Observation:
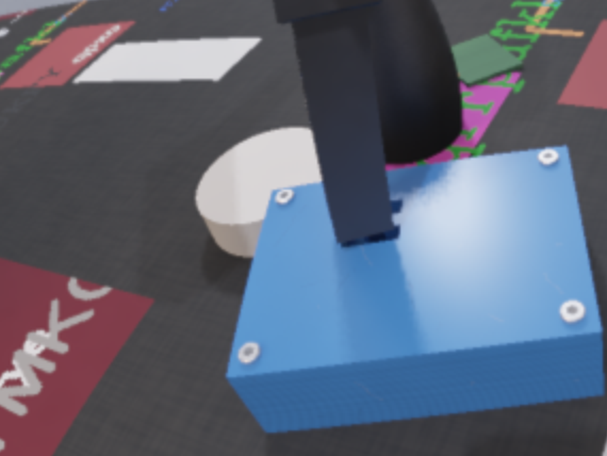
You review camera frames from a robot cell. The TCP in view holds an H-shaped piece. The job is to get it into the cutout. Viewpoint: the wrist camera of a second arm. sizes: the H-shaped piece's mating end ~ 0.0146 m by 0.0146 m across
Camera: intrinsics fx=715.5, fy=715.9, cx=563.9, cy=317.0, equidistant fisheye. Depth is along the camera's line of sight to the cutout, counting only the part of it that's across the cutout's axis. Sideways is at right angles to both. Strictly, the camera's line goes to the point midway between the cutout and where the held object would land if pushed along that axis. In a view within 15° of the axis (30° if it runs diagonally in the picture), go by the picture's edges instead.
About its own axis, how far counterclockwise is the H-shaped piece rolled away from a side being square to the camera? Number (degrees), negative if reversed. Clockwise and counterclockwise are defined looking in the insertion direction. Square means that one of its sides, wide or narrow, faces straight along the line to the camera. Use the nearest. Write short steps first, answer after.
Across its tip, its midline runs from (332, 226) to (388, 211)
Square to the camera, that would run from (331, 224) to (388, 212)
So it's rolled about 4° counterclockwise
Answer: 4

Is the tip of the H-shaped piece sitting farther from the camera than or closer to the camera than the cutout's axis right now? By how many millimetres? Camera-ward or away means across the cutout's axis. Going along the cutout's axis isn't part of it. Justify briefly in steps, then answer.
Tip at (360, 218), cutout at (372, 222)
Gap along the axis ≈ 4.3 mm
Pushed straight in, it lands at (364, 231)
Its miss has a component of 5.3 px closer to the camera
Scale that way ≈ 2.5 px/mm
Offset = 5.3 / 2.5 = 2.1 mm
Answer: closer, 2.1 mm

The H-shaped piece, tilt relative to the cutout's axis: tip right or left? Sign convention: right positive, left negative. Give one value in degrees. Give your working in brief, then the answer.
Tip at (360, 218)
50 mm back along its center line: (330, 39)
If it were straight, that would be at (302, 44)
The difference has a component of 27.7 px right
At about 4.83 px/mm, that's 27.7 / 4.83 = 5.7 mm
Its rear end leans asin(5.7 / 50) = 7° that way, so its tip points left
Answer: -7

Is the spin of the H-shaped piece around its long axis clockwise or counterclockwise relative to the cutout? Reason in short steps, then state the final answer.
Across its tip, its midline runs from (332, 226) to (388, 211)
Matched to the cutout, that would run from (331, 220) to (388, 217)
So it's rolled about 17° counterclockwise
Answer: counterclockwise

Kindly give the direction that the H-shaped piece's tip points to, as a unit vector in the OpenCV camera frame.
[-0.06, 0.65, 0.76]

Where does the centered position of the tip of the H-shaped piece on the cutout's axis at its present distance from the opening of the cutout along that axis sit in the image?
(367, 210)

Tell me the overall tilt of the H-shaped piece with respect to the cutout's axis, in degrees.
7°

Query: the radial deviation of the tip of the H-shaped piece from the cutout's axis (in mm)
3.3 mm
